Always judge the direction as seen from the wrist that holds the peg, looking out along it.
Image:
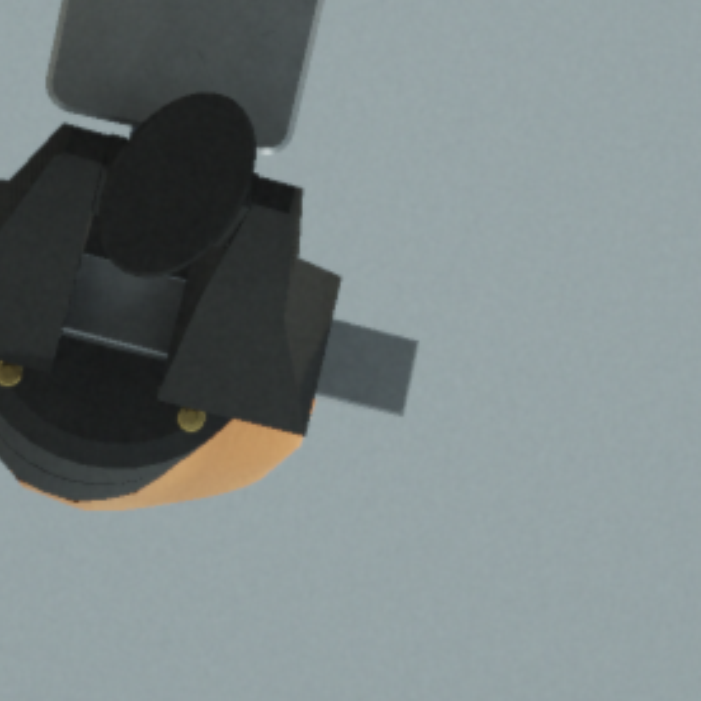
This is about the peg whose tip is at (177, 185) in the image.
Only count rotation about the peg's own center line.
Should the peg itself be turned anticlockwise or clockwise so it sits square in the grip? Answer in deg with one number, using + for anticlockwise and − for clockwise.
-18
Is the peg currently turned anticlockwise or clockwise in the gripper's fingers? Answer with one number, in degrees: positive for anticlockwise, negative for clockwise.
18
